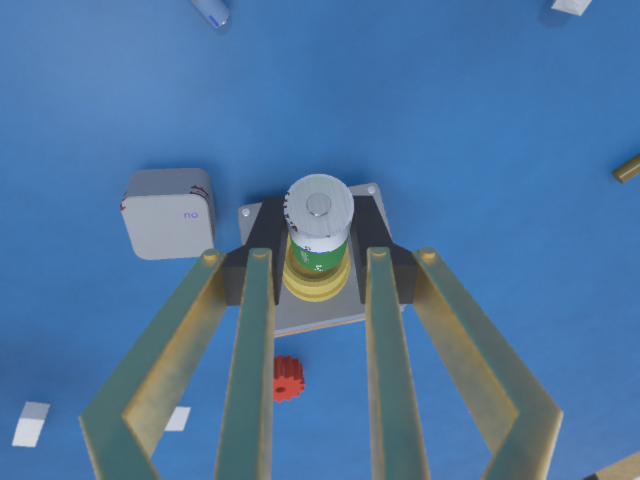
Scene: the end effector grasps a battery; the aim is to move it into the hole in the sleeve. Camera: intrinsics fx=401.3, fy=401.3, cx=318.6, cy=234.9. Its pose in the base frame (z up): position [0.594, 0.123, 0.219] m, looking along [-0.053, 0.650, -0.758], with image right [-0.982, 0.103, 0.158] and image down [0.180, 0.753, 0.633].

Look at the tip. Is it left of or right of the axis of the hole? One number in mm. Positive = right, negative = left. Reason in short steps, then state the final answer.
Tip at [319, 245], hole at [313, 252]
Gap along the axis ≈ 13.2 mm
Pushed straight in, it lands at [319, 252]
Its miss has a component of 5.5 px right
Scale that way ≈ 1.94 px/mm
Offset = 5.5 / 1.94 = 2.8 mm
So: 2.8

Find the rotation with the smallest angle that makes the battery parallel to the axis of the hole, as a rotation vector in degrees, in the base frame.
[0, 0, 0]

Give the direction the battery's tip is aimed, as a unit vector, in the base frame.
[0.00, 0.85, -0.52]

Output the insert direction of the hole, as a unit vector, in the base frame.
[0.00, 0.85, -0.52]
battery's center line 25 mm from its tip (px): [319, 227]
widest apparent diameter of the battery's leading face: 53 px
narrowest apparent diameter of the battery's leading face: 51 px
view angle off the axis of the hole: 16°
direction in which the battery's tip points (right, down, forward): [0.00, 0.32, 0.95]
